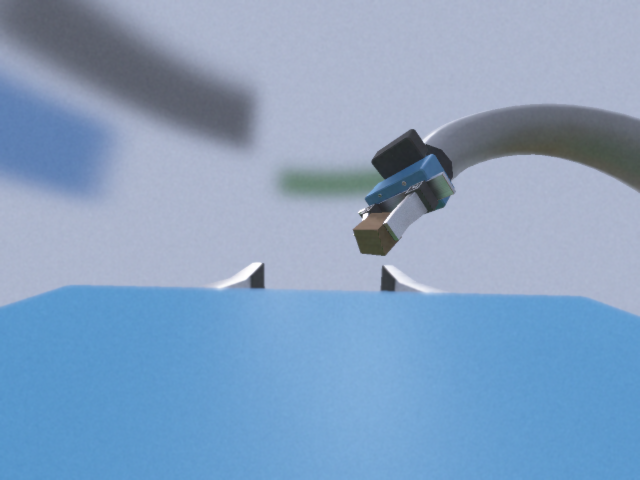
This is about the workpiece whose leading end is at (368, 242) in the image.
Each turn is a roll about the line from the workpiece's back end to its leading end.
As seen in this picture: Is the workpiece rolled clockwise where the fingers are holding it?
Yes

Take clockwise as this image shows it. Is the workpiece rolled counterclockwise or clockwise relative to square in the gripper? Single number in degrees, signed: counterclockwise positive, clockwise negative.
-18

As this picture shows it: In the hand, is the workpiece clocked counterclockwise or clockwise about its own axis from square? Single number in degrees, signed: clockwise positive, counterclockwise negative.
18

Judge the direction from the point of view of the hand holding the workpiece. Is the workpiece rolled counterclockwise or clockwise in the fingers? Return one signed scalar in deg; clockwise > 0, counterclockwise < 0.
-18
